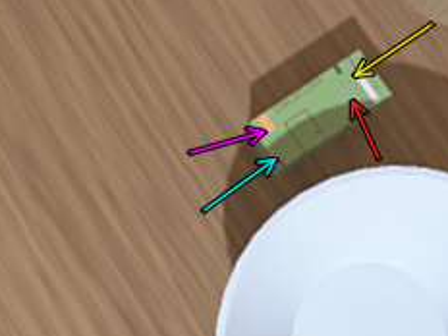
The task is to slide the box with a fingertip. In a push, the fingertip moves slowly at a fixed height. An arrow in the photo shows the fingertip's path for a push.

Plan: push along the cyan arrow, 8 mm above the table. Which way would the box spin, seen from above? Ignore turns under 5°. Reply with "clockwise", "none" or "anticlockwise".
none
